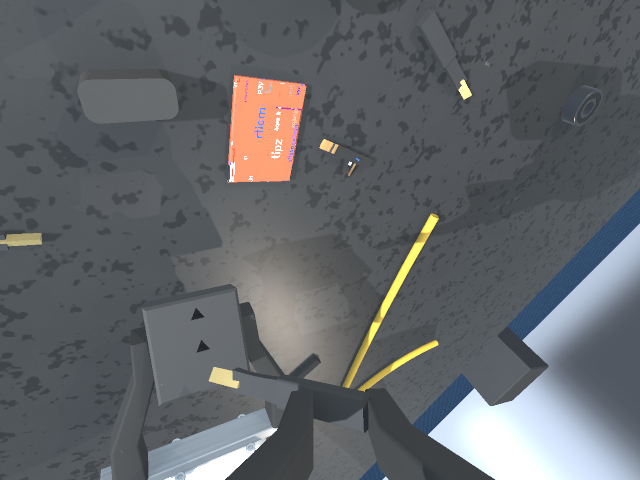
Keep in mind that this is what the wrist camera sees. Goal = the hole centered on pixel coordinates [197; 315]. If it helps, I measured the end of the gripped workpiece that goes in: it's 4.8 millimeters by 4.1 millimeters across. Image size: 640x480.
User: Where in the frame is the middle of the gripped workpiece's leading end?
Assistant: [213, 374]
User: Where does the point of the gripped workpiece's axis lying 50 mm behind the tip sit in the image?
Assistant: [339, 405]
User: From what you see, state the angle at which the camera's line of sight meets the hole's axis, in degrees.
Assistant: 11°
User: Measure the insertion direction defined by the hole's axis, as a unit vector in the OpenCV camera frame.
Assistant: [-0.41, 0.05, 0.91]
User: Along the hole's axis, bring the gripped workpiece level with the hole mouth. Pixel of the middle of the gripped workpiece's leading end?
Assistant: [207, 357]
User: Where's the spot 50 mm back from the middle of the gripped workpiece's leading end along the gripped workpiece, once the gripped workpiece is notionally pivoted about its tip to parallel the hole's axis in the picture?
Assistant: [242, 451]
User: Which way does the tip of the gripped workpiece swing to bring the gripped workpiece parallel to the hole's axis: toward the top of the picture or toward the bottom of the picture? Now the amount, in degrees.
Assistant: up, 1°
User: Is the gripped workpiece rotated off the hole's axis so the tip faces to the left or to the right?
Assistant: left
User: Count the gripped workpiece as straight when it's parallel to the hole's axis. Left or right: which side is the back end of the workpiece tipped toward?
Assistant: Right
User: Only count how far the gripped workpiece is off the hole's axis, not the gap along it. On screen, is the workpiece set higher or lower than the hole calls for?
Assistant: lower
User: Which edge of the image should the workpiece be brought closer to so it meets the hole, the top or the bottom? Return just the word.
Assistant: top
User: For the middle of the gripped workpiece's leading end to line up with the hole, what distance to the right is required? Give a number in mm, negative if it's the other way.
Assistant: -4
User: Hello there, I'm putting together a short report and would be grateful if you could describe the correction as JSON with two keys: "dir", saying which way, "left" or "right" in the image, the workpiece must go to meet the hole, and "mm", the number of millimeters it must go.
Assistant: {"dir": "left", "mm": 4}
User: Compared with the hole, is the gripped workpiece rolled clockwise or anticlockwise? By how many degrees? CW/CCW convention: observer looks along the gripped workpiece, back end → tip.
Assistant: clockwise, 8°
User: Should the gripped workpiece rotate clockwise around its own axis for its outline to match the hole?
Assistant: no
